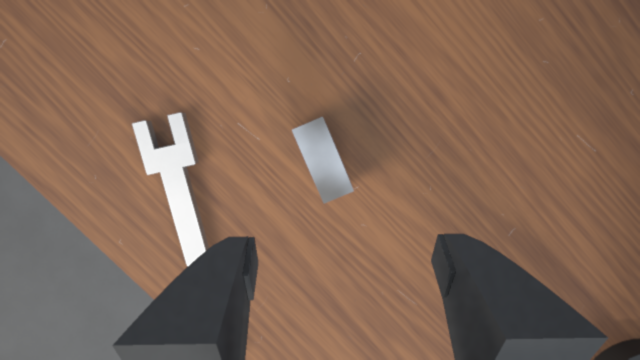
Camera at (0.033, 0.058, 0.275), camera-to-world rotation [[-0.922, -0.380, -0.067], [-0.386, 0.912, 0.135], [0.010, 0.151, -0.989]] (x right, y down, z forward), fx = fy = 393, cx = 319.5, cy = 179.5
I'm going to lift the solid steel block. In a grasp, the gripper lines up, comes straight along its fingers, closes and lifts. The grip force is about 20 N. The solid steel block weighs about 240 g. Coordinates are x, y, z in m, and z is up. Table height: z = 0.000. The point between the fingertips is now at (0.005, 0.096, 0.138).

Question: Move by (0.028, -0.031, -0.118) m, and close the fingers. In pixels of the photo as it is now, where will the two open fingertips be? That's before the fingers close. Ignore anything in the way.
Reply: (261, 131) and (360, 130)

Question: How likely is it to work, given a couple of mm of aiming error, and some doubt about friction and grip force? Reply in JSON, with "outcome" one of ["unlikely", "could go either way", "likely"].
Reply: {"outcome": "likely"}
